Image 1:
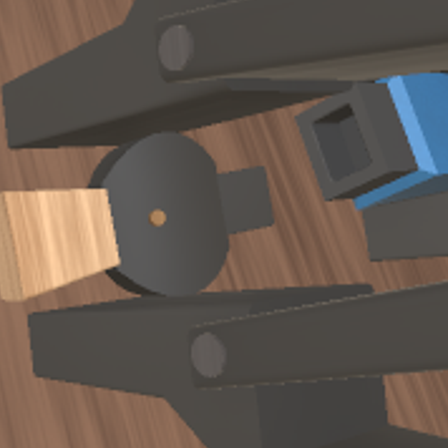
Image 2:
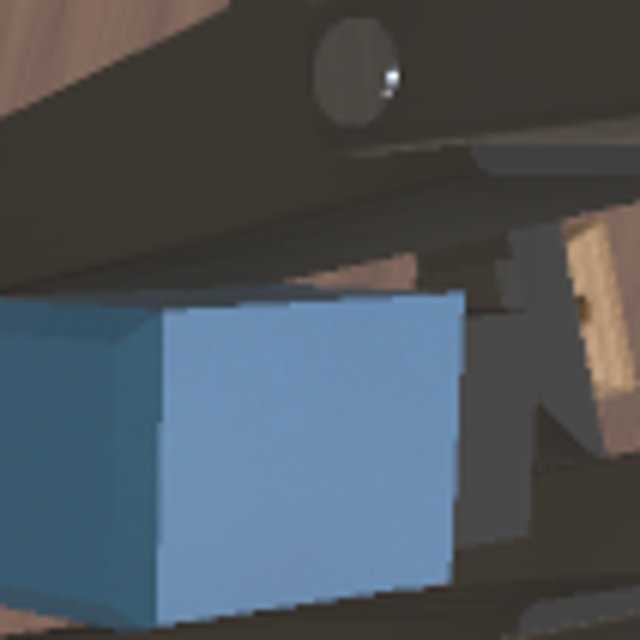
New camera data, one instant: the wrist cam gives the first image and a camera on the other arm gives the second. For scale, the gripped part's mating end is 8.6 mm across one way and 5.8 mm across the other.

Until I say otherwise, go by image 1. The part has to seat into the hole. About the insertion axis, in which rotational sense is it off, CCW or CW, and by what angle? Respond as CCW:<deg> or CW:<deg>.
CW:15
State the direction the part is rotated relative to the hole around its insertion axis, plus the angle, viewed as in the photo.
clockwise, 15°
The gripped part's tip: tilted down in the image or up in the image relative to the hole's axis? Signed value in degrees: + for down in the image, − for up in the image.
-6
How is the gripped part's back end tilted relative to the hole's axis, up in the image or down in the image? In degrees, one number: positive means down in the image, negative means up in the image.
6
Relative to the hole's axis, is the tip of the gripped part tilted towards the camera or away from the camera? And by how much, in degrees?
Towards, 24°
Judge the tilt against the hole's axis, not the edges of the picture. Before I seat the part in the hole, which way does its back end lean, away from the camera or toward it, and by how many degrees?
Away from the camera, by 24 degrees.
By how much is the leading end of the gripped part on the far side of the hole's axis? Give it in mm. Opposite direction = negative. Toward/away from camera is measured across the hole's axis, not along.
6
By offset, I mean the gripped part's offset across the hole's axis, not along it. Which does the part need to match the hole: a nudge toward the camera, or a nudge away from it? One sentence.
It needs a nudge toward the camera.
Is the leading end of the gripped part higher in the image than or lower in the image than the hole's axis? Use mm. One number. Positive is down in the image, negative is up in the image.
7
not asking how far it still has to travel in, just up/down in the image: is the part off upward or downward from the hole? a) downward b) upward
a
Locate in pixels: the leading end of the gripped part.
(259, 196)
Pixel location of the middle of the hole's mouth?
(340, 143)
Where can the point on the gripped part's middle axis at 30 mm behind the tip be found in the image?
(65, 235)
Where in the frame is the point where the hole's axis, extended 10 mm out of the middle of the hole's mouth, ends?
(300, 144)
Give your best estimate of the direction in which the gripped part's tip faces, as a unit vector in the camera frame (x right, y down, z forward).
[0.95, -0.20, 0.25]
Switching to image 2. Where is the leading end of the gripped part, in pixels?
(464, 331)
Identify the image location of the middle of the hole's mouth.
(460, 417)
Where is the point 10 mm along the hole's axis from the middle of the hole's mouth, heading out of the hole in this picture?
(550, 407)
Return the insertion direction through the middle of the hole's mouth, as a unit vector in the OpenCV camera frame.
[-0.73, 0.13, -0.67]
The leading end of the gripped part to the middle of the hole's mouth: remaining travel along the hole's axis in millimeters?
12 mm
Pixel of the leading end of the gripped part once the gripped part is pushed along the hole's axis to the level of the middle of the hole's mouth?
(360, 339)
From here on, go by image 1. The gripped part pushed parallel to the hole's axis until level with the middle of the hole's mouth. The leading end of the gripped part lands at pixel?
(305, 192)
